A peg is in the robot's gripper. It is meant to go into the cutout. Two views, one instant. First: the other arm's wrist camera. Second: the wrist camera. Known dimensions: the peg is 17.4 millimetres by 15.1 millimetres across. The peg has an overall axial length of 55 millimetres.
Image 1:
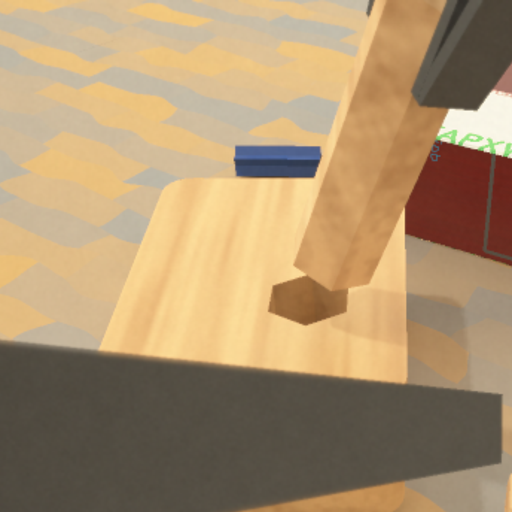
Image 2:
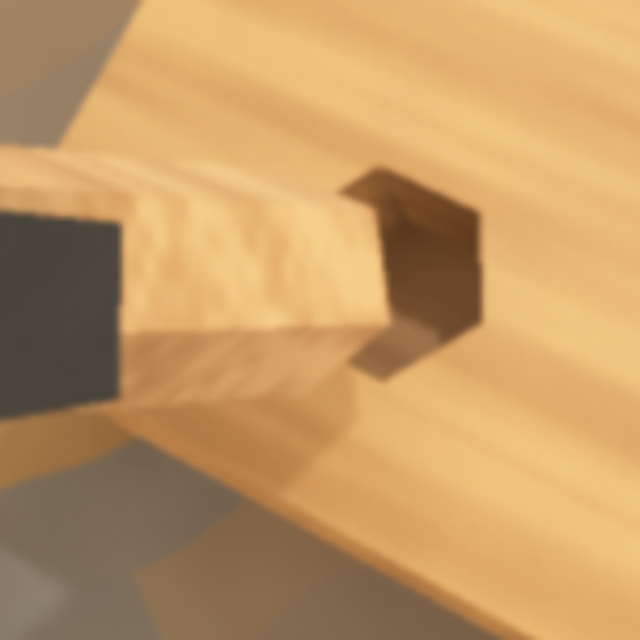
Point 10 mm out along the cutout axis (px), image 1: (305, 256)
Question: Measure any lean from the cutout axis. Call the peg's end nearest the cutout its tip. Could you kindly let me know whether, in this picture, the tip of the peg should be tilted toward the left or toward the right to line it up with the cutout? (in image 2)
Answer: The tip should be tilted toward the left.
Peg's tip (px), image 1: (332, 259)
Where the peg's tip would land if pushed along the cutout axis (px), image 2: (317, 314)
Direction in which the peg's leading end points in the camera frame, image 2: [0.62, -0.01, 0.78]
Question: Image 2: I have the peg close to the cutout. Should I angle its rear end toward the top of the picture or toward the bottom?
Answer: Top
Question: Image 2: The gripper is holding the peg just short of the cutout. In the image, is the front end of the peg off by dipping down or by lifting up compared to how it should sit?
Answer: up
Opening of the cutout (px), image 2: (381, 272)
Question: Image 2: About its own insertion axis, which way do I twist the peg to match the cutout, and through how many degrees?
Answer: Clockwise, through 3 degrees.
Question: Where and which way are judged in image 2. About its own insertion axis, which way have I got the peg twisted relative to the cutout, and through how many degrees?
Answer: Counterclockwise, through 3 degrees.
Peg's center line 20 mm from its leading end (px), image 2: (157, 280)
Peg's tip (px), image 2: (291, 281)
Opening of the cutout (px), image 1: (308, 298)
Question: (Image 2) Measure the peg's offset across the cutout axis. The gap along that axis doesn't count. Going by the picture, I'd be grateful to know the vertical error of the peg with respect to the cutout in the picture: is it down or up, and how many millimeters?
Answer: Down, 3 mm
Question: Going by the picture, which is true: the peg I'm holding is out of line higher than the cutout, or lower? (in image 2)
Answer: lower
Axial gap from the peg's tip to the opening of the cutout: 11 mm
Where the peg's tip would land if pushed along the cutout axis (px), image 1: (334, 306)
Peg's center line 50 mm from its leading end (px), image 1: (427, 18)
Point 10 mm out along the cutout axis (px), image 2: (361, 240)
